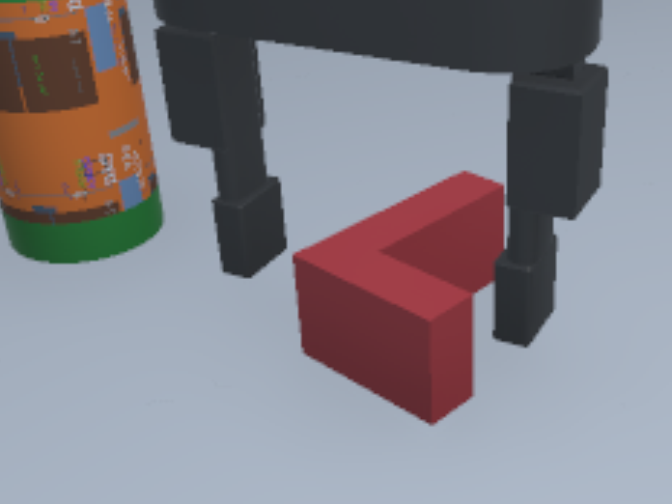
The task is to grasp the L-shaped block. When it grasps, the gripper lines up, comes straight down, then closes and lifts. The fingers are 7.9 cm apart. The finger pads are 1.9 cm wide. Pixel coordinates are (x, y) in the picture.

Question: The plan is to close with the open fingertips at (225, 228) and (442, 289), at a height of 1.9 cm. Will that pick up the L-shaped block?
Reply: Yes
